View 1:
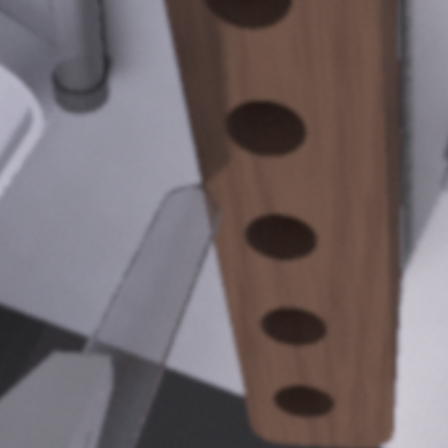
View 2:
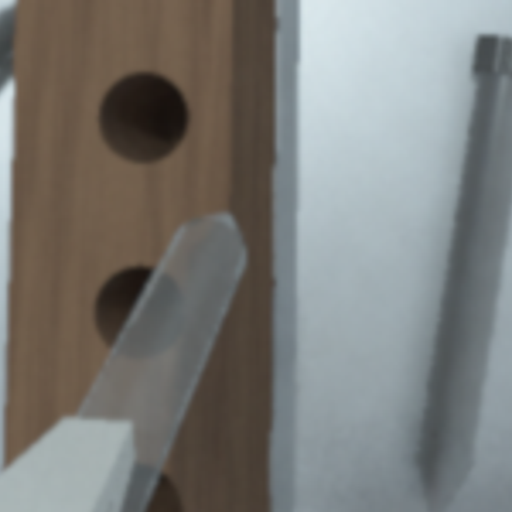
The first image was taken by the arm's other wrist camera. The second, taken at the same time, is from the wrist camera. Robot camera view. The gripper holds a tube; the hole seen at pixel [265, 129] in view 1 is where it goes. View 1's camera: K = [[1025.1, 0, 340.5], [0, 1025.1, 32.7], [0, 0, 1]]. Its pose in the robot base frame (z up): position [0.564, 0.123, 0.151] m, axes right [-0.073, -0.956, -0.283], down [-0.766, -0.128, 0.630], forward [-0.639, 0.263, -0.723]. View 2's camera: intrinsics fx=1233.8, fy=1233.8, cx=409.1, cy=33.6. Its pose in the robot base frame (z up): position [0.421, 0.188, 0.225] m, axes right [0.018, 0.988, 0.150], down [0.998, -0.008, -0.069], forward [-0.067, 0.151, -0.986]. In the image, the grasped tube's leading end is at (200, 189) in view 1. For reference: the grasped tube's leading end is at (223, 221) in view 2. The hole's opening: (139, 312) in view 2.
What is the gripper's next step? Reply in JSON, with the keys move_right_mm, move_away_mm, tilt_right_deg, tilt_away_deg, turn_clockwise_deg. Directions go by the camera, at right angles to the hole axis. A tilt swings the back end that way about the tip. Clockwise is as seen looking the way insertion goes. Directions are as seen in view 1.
{"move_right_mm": 8.3, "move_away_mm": -15.8, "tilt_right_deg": 4, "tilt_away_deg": 22, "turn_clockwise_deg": 0}
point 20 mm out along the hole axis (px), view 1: (246, 227)
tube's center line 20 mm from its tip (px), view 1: (173, 249)
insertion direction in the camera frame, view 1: [0.09, -0.65, 0.76]
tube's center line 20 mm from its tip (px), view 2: (189, 293)
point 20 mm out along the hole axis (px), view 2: (97, 336)
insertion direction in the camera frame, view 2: [0.05, 0.07, 1.00]
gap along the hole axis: 1.8 mm
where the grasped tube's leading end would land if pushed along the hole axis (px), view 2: (226, 219)
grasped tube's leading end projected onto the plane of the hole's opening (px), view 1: (202, 181)
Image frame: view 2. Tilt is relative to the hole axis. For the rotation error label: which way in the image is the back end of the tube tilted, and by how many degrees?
Left, 1.7°
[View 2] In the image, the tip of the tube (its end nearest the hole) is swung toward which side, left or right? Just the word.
right
